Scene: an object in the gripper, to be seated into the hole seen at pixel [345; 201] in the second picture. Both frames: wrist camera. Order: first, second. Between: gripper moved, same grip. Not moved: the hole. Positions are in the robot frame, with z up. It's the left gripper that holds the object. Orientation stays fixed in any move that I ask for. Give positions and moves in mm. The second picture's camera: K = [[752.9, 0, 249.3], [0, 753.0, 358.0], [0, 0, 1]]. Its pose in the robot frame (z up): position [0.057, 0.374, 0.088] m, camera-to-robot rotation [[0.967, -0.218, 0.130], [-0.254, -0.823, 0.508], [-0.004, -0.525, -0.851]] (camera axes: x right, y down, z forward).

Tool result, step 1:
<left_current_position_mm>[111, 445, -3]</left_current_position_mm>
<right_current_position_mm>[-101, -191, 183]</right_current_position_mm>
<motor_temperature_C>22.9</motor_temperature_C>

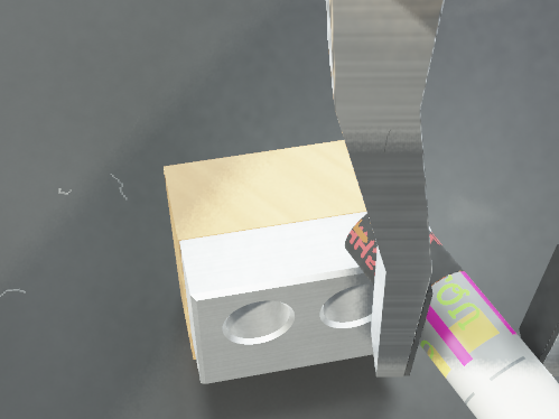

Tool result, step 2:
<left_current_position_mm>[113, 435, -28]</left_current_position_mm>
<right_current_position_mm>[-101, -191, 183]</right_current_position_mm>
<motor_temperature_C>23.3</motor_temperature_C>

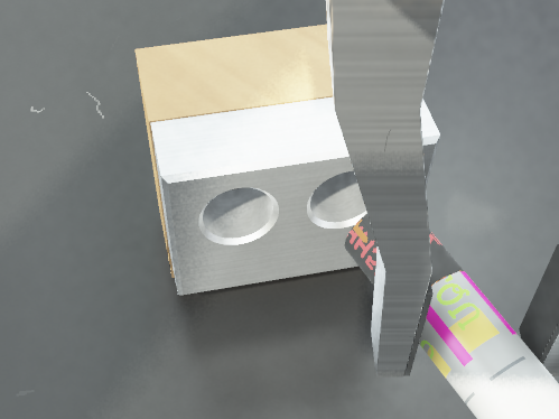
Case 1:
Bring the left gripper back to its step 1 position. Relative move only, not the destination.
[-2, 10, 25]

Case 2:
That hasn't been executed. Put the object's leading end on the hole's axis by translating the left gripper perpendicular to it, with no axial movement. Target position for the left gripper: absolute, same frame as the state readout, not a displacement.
[112, 435, -36]

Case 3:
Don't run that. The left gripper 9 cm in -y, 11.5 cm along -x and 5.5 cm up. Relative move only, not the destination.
[-115, -90, 55]
